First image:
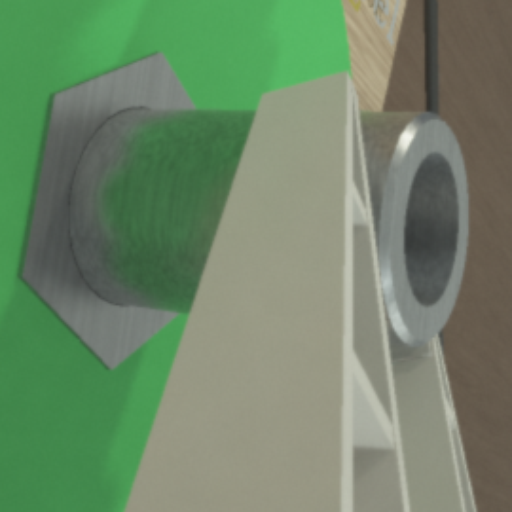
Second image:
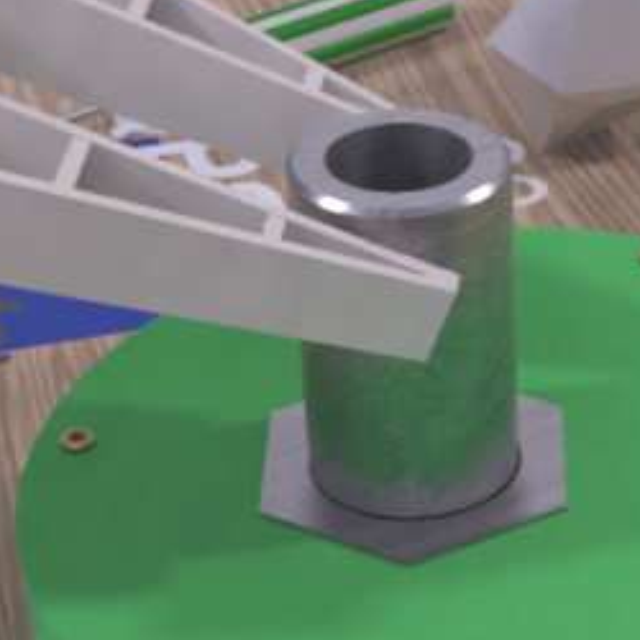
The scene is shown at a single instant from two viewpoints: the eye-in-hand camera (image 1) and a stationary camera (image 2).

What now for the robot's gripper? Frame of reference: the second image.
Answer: It's lined up and straight, so push it straight in.
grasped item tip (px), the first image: (138, 205)
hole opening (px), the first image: (137, 205)
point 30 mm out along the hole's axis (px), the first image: (282, 217)
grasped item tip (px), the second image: (414, 455)
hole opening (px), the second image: (415, 457)
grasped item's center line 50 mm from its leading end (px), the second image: (400, 192)
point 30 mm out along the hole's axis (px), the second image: (407, 305)
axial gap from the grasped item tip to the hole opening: 0.3 mm
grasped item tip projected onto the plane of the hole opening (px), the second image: (414, 457)
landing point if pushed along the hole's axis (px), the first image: (136, 205)
